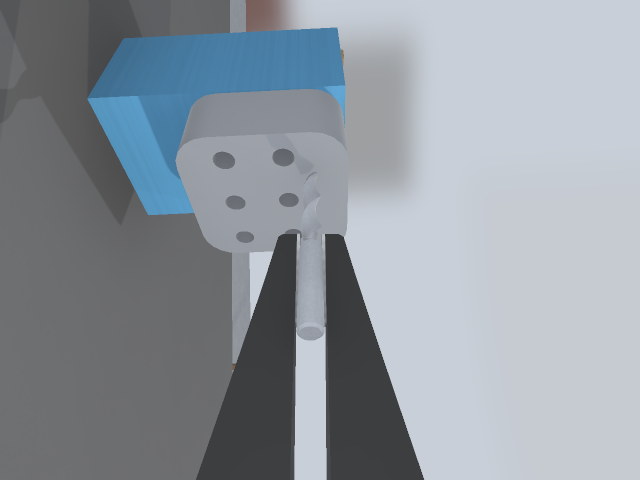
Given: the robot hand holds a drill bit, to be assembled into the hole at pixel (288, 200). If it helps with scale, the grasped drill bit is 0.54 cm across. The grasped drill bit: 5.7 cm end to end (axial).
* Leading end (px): (311, 178)
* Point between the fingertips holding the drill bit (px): (311, 237)
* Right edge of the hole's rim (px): (298, 200)
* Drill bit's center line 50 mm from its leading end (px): (310, 304)
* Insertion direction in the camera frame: [-0.03, -0.77, 0.64]
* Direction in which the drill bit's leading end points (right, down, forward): [-0.01, -0.63, 0.77]
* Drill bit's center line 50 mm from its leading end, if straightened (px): (315, 329)
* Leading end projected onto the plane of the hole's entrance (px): (311, 173)
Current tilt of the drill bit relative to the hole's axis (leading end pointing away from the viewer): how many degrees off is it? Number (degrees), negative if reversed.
10.7
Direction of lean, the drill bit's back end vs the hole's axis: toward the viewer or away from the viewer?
Toward
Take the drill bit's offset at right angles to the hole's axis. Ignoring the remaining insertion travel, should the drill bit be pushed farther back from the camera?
Yes.
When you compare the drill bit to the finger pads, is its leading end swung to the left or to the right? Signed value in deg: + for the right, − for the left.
0.2
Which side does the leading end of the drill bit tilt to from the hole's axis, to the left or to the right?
Right
